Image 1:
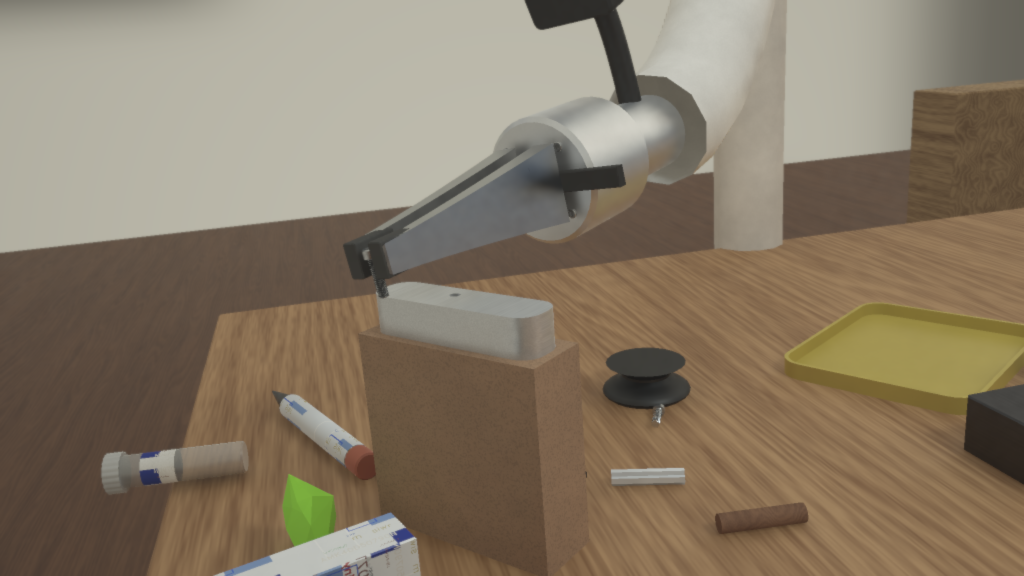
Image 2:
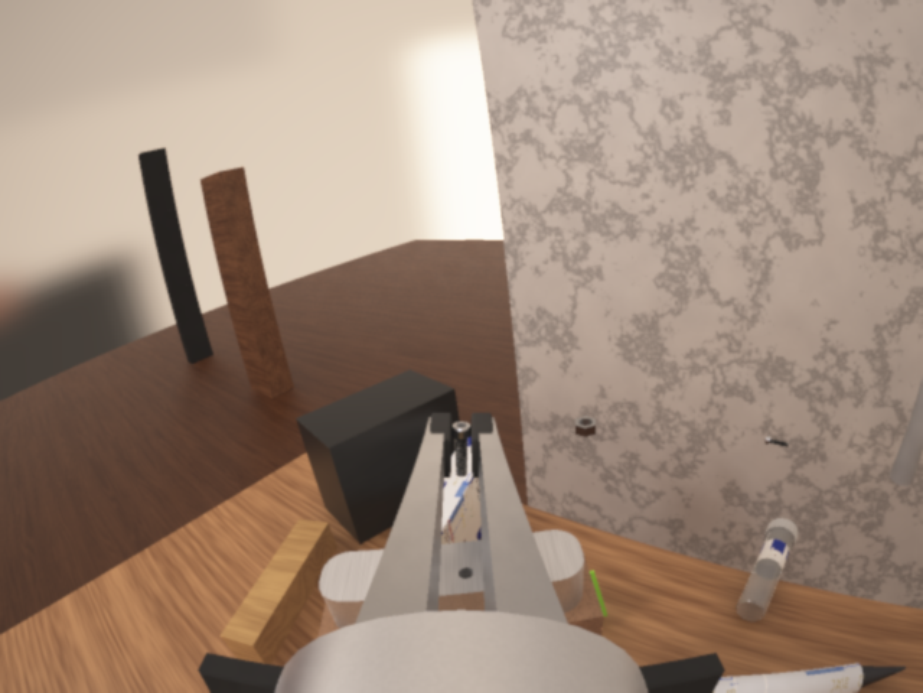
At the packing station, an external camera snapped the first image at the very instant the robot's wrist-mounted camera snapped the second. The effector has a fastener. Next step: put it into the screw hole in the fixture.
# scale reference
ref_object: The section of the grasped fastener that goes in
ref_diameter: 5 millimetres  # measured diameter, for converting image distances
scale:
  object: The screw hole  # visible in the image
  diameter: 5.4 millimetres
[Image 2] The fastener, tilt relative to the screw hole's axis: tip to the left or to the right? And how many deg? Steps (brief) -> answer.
Tip at (461, 474)
20 mm back along its center line: (461, 430)
If it were straight, that would be at (454, 432)
The difference has a component of 7.1 px to the right
At about 2.58 px/mm, that's 7.1 / 2.58 = 2.8 mm
Its top leans asin(2.8 / 20) = 8° that way, so its tip points to the left
=> left, 8°

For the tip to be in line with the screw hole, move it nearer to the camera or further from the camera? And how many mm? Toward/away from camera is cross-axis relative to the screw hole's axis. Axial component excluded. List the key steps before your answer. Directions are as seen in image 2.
Image 2: tip at (461, 474), screw hole at (466, 573)
Image 1: tip at (384, 296), screw hole at (454, 295)
Let g be the gap along the axis, d the offset away from image 2's camera, and s the offset to the right in image 2
s ≈ 4.7 mm
In image 2 it looks 39.9 mm out along the axis: 0.68 g + 0.73 d - 0.01 s = 39.9
In image 1 it looks 2.0 mm out along the axis: 0.96 g - 0.23 d + 0.17 s = 2.0
Solving: g = 11.7 mm, d = 43.8 mm
=> nearer, 43.8 mm

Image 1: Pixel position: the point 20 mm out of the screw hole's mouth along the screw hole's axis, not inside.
(450, 253)

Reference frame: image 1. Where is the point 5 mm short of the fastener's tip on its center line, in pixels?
(380, 285)

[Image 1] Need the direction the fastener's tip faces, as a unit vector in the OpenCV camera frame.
[0.22, 0.94, 0.26]

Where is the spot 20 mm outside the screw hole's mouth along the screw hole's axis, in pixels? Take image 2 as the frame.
(458, 532)

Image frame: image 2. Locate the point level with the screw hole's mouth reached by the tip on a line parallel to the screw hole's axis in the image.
(465, 496)

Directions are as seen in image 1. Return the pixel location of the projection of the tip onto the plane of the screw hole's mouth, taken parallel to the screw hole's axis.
(387, 322)

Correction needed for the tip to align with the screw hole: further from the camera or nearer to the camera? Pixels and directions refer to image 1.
further

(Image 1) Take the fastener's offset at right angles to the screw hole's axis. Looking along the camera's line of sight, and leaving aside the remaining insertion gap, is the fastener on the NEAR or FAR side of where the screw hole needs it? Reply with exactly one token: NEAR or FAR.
NEAR
